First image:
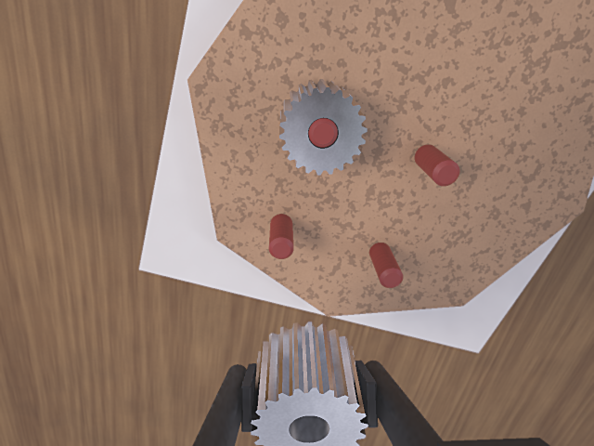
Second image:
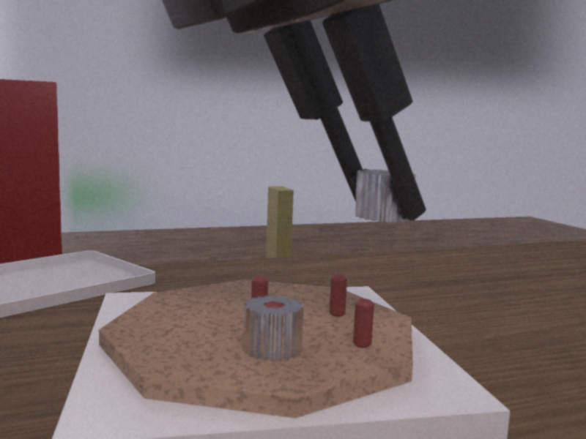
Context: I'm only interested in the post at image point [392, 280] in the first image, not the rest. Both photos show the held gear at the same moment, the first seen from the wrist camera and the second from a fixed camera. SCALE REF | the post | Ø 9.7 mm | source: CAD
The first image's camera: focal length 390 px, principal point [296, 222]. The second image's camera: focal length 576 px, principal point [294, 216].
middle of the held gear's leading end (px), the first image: [305, 359]
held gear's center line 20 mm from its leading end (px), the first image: [308, 418]
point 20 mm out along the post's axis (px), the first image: [406, 312]
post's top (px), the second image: [339, 275]
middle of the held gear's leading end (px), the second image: [383, 216]
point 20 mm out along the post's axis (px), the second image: [340, 242]
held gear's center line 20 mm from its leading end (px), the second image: [386, 178]
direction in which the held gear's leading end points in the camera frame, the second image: [-0.04, 0.98, 0.18]
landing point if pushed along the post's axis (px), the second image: [378, 293]
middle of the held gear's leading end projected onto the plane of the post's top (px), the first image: [300, 281]
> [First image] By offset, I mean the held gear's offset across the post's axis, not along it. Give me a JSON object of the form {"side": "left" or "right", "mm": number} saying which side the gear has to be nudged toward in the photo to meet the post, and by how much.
{"side": "right", "mm": 35.5}
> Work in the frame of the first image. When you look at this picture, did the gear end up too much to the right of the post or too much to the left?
left
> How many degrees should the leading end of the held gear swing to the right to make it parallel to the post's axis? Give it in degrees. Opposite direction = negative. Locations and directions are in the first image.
-1
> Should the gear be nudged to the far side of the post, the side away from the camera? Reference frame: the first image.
Yes
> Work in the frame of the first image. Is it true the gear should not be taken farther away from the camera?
No
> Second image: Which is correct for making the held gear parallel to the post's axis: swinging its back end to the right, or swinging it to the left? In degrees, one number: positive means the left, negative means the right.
0
